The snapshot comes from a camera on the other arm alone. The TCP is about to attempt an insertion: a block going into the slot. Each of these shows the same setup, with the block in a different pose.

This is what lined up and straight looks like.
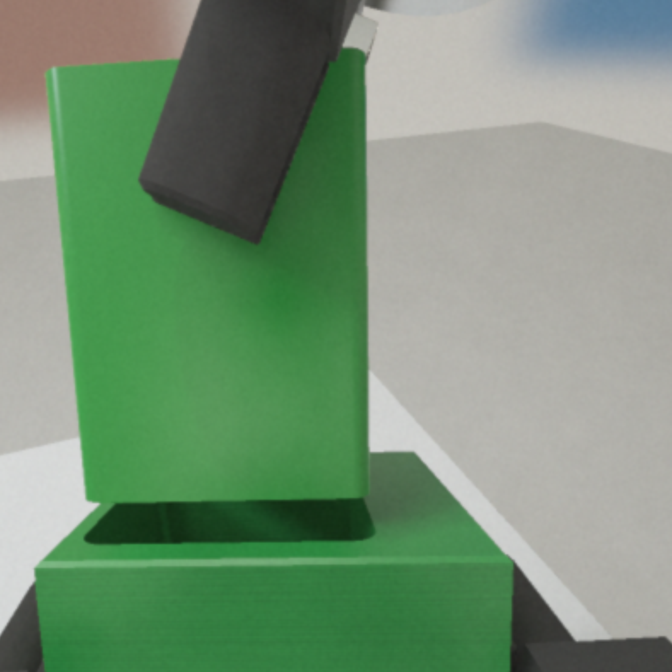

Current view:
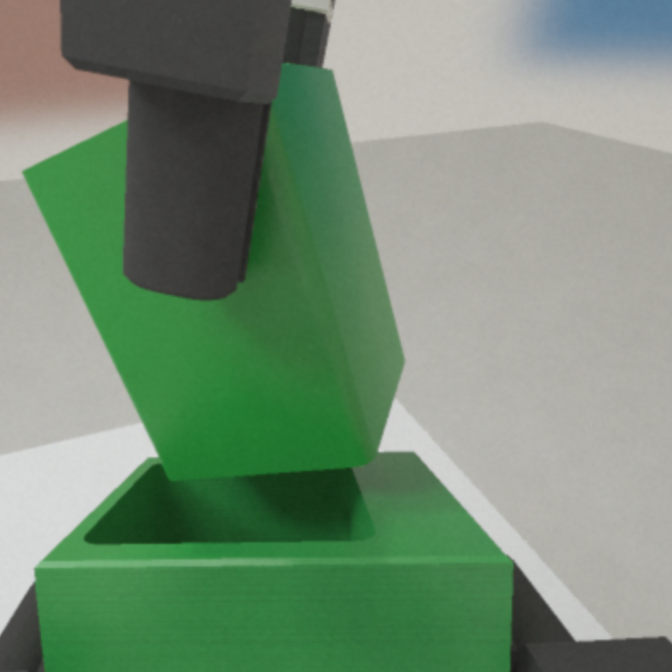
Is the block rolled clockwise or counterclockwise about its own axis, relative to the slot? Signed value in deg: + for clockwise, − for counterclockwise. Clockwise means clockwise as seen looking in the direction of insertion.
20.8

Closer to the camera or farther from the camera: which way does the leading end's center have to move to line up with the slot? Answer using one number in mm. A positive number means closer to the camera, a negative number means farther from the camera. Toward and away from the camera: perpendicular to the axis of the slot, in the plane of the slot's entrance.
18.4

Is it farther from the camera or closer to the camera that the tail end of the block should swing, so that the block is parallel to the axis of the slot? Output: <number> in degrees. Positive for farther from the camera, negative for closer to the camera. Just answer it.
14.3

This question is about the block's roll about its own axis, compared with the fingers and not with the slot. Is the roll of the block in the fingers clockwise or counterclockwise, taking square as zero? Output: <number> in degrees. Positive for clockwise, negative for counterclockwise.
11.4

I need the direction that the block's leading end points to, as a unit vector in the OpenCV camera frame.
[0.32, 0.87, 0.37]

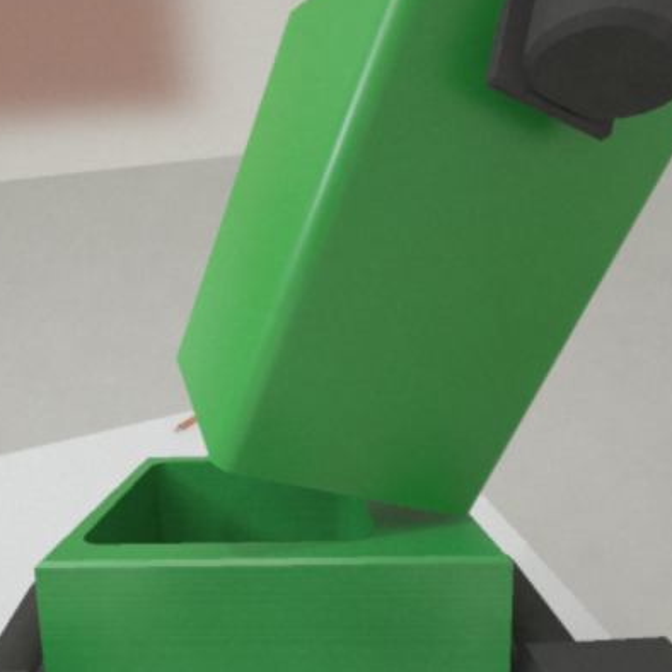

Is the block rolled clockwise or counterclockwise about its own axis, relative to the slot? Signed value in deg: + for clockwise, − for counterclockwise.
-21.1

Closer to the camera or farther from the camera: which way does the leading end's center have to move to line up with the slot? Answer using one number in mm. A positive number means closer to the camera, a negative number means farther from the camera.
-6.1

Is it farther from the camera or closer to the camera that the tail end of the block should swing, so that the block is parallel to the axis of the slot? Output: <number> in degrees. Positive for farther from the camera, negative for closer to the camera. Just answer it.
10.3

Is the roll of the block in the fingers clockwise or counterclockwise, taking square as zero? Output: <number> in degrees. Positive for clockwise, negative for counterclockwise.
-5.5

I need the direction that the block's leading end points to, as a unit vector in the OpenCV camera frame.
[-0.35, 0.89, 0.30]

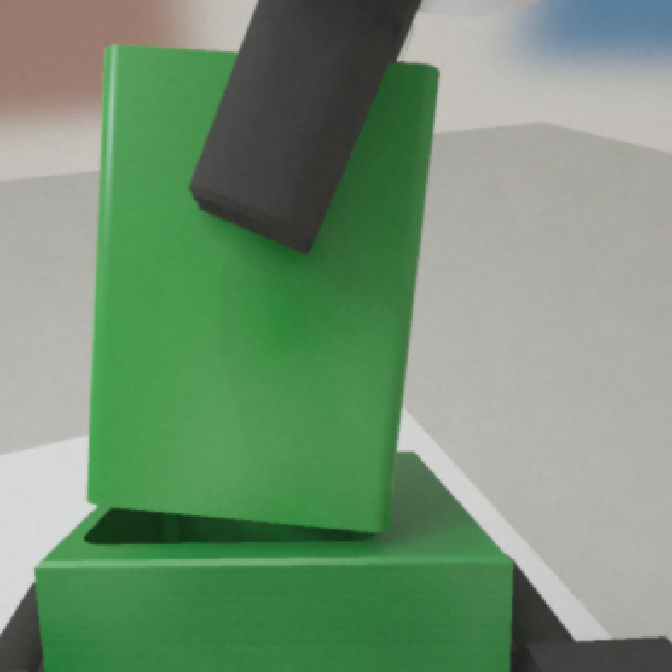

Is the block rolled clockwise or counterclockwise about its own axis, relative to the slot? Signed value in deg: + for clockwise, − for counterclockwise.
0.0

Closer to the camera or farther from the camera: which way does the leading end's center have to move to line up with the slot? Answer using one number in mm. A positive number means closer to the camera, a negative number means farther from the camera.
-5.8

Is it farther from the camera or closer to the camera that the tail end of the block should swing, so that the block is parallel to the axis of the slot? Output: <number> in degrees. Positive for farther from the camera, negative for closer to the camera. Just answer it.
-1.3

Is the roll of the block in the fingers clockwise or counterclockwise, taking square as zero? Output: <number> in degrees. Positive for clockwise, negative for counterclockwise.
0.1

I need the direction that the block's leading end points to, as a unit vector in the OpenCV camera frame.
[-0.08, 0.99, 0.12]

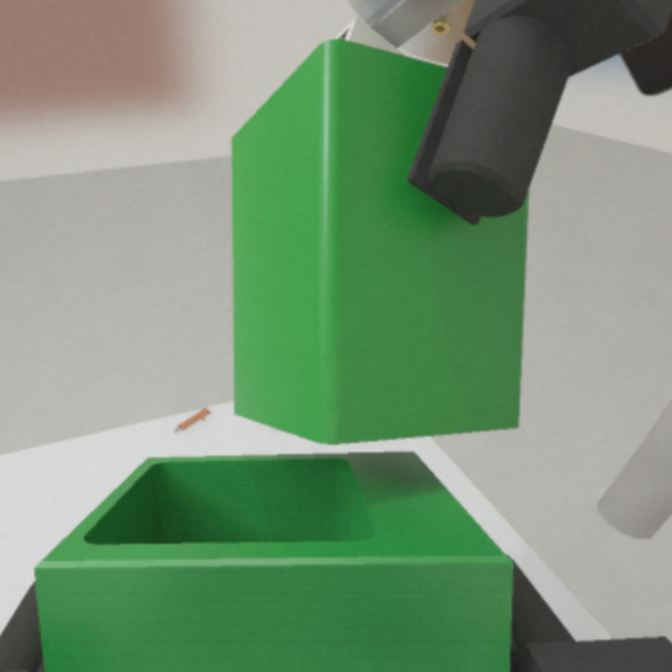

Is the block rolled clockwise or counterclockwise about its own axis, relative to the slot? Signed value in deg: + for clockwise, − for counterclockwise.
-26.7

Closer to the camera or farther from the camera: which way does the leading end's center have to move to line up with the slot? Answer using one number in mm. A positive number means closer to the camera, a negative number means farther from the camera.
16.2

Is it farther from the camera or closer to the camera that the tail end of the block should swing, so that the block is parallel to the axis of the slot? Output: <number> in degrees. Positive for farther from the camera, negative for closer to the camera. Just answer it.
-3.2

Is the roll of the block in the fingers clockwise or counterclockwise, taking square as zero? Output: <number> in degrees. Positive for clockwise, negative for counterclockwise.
0.1

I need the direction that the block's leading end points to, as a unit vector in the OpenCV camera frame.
[0.00, 1.00, 0.10]

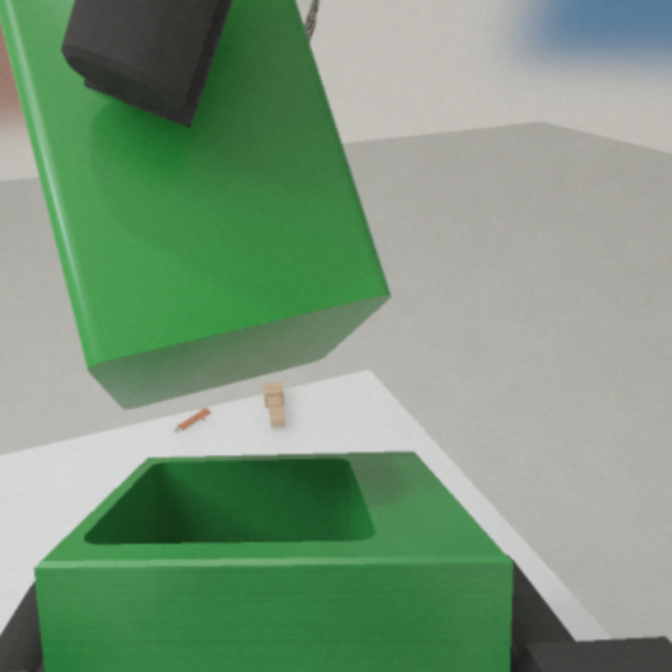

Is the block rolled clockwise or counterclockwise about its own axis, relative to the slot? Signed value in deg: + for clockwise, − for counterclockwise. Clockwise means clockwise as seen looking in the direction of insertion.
-14.1

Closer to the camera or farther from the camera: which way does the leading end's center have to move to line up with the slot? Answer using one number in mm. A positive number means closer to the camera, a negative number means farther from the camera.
-5.9

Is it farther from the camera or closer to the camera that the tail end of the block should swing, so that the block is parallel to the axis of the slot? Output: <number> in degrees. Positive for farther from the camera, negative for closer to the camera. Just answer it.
-15.9

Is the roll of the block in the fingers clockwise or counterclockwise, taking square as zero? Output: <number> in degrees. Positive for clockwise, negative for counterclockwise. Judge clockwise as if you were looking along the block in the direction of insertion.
-15.9

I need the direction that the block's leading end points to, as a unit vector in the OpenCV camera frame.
[0.27, 0.96, -0.11]

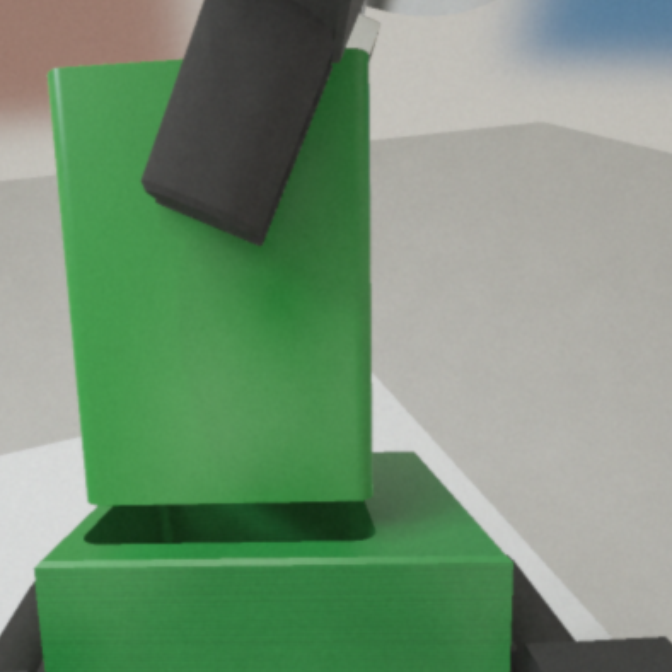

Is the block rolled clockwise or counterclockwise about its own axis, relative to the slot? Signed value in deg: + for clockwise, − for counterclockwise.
0.0

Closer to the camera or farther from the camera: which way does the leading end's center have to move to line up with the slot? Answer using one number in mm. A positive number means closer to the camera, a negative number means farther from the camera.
-0.5

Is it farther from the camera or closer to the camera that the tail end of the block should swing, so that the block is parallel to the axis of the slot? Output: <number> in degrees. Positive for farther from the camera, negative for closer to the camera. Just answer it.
0.0

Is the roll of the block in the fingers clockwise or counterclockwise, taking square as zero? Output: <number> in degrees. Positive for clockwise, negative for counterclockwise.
0.0

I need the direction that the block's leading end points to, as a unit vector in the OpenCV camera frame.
[0.04, 0.99, 0.15]

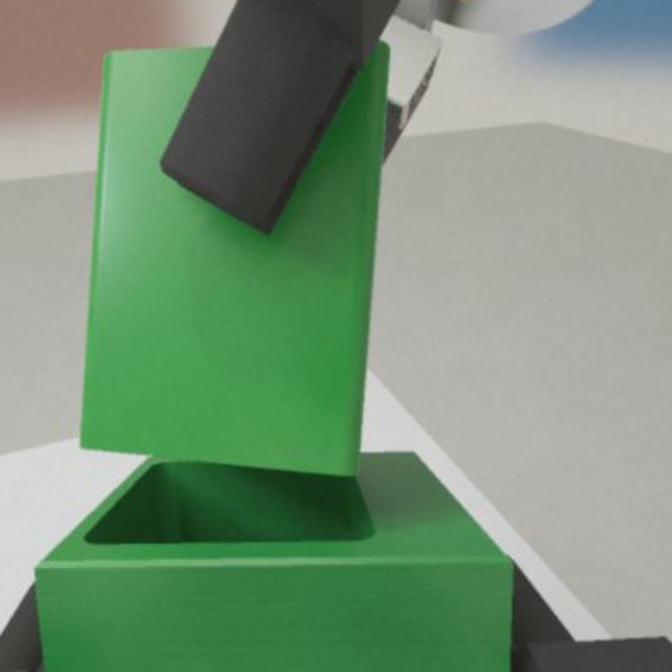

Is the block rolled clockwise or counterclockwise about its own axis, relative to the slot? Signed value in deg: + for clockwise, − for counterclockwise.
7.8

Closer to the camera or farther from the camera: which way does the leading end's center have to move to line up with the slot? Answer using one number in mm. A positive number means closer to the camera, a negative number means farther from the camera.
-0.5

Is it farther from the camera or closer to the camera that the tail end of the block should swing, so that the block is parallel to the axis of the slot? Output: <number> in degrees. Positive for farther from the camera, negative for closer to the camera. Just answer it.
-7.1

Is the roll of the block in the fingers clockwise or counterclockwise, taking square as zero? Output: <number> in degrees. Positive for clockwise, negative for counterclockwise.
0.3

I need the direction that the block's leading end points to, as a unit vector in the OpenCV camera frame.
[-0.07, 1.00, 0.02]
